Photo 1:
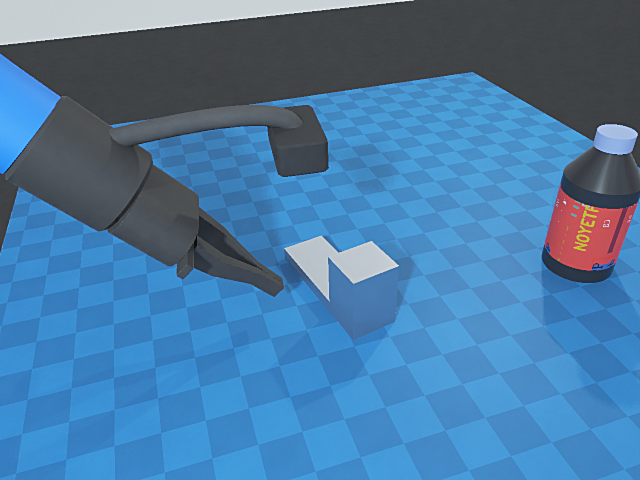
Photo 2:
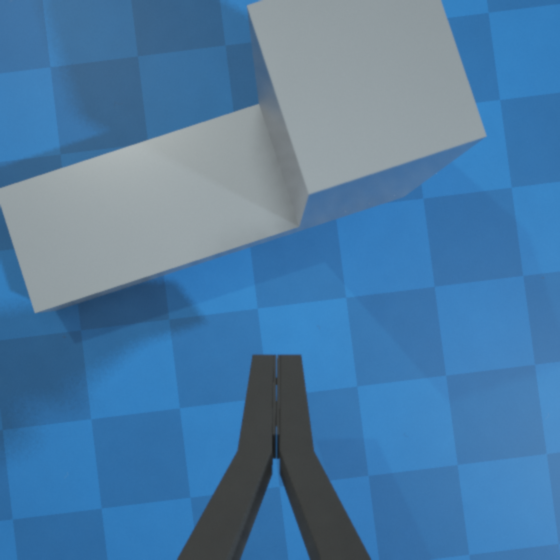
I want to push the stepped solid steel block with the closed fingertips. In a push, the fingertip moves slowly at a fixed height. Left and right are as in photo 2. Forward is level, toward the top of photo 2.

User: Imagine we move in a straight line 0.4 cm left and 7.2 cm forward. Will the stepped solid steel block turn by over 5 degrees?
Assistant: No.

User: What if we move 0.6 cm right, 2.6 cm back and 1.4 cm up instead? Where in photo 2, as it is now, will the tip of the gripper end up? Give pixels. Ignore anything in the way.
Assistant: (300, 486)

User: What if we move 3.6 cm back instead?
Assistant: (277, 495)

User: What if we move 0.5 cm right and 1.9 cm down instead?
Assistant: (292, 357)
